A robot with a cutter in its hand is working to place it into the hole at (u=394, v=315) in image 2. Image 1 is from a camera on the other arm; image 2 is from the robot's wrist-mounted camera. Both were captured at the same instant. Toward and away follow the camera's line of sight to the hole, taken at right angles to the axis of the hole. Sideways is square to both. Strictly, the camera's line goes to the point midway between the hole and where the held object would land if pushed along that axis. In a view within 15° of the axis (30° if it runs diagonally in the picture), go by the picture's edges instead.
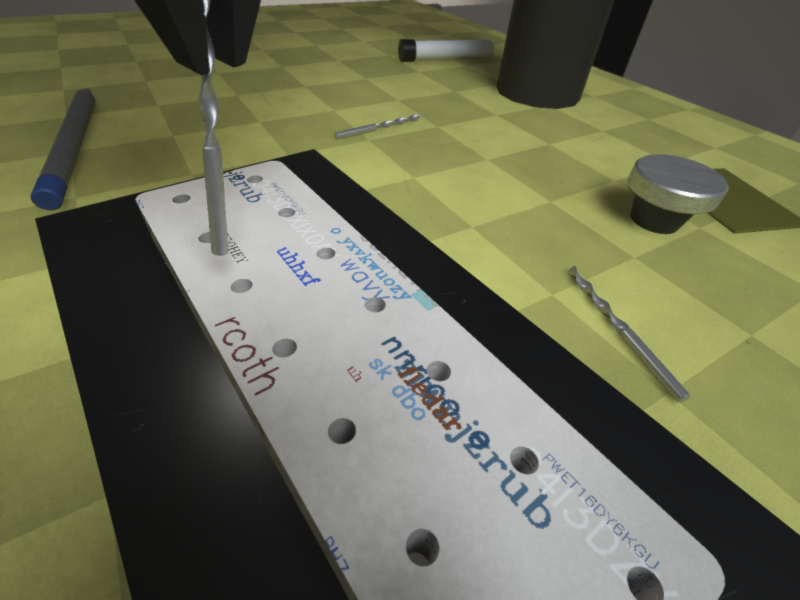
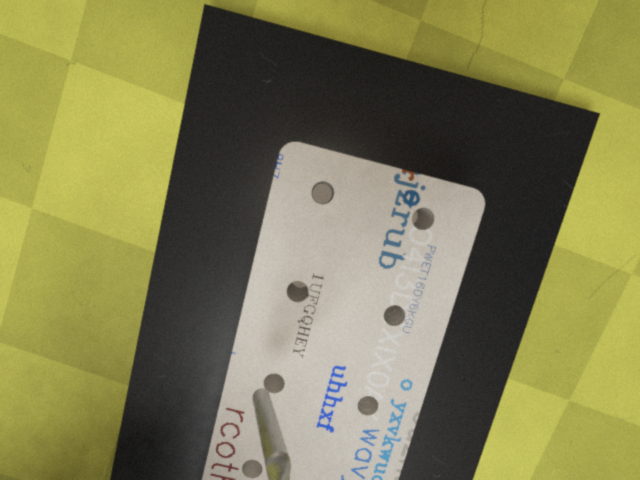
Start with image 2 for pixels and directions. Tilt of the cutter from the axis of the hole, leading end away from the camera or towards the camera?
away
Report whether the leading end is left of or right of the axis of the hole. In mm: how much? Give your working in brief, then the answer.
Leading end at (260, 396), hole at (394, 315)
Gap along the axis ≈ 11.8 mm
Pushed straight in, it lands at (267, 372)
Its miss has a component of 131.0 px left
Scale that way ≈ 3.36 px/mm
Offset = 131.0 / 3.36 = 39.0 mm
Answer: left, 39.0 mm
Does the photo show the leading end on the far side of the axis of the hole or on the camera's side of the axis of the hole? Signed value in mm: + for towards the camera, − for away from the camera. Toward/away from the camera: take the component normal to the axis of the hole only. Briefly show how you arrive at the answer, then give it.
Image 2: leading end at (260, 396), hole at (394, 315)
Image 1: leading end at (220, 253), hole at (286, 212)
Let g be the gap along the axis, d the offset away from image 2's camera, and s the offset to the right in image 2
s ≈ -39.0 mm
In image 2 it looks -0.4 mm out along the axis: 0.4 g + 0.81 d + 0.44 s = -0.4
In image 1 it looks -9.6 mm out along the axis: 0.84 g - 0.41 d + 0.35 s = -9.6
Solving: g = 12.0 mm, d = 14.8 mm
Answer: -14.8
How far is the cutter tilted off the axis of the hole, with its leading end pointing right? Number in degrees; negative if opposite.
-17
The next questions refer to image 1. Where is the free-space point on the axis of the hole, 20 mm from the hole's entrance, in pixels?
(279, 162)
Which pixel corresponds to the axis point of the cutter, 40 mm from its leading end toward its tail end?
(208, 100)
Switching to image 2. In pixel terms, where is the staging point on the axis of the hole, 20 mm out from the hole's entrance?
(413, 345)
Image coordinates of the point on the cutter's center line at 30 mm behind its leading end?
(279, 468)
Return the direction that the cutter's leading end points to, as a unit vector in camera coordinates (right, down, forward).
[-0.28, 0.02, 0.96]
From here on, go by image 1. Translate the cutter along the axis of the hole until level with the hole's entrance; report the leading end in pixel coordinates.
(229, 283)
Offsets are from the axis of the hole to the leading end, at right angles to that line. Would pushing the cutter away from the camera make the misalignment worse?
No
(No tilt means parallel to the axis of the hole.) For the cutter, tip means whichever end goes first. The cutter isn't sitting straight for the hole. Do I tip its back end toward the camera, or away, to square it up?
Toward
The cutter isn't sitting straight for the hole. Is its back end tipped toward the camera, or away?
Away
